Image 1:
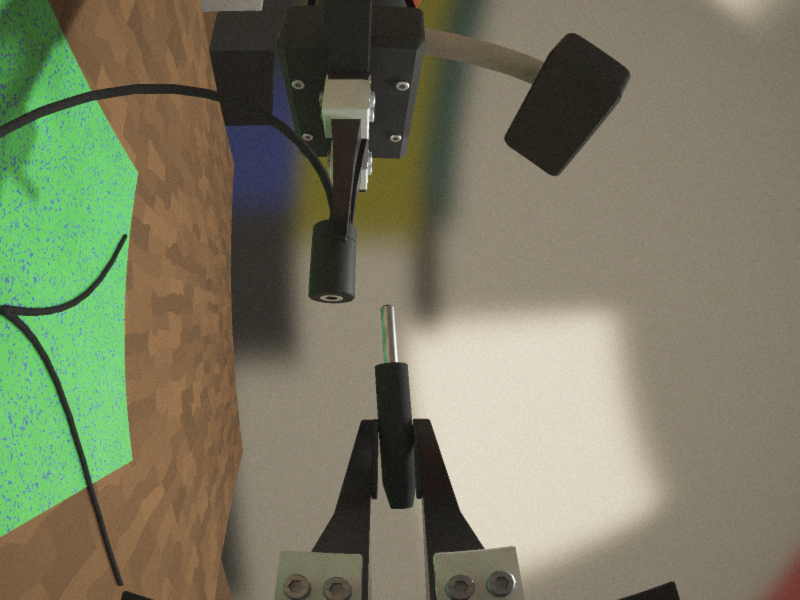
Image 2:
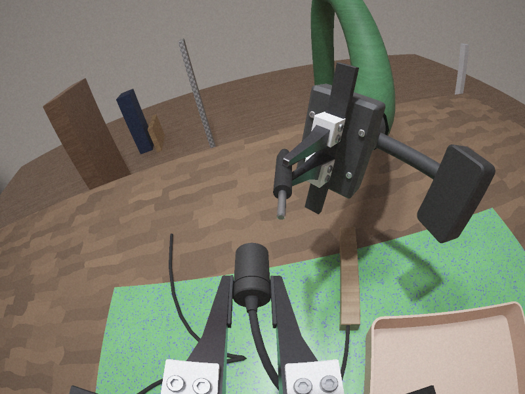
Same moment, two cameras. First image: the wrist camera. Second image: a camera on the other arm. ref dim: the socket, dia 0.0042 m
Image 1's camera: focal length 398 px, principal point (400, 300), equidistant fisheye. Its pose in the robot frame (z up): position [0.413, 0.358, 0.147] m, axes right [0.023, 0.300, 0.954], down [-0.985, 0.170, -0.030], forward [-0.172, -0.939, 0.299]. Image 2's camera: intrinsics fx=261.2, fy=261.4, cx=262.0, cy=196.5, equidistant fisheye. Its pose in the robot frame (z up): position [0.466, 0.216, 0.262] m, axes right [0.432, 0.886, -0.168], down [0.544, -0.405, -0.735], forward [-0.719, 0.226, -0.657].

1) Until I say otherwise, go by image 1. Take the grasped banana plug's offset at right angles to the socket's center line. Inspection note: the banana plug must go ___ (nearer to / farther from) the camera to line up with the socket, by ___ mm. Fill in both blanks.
Farther from, 13.2 mm

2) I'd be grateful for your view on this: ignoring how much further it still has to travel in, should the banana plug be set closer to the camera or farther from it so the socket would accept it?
farther

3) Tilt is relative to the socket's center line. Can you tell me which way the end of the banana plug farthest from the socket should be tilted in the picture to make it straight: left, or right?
Left

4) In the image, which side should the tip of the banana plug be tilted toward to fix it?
Right

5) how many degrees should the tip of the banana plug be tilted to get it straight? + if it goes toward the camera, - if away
+7°

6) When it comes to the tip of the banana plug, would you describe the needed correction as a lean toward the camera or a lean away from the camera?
Toward

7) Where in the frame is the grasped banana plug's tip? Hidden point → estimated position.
(387, 306)

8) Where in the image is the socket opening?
(331, 298)

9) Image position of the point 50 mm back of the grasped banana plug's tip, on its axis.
(399, 478)

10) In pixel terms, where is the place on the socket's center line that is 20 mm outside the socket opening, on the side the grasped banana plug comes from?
(329, 358)

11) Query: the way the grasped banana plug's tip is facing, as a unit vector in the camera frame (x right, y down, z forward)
[-0.07, -0.93, 0.35]

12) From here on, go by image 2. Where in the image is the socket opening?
(252, 253)

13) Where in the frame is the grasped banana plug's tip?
(281, 217)

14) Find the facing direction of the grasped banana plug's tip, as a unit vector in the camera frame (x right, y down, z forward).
[-0.09, 0.63, -0.77]

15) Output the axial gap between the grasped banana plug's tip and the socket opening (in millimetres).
5.5 mm

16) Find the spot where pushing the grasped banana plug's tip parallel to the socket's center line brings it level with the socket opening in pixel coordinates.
(282, 225)

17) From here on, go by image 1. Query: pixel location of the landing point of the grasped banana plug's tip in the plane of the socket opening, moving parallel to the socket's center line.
(387, 288)

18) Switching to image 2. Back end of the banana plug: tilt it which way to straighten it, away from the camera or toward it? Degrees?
Away from the camera, 3°

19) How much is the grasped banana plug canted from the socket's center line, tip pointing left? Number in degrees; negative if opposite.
+7
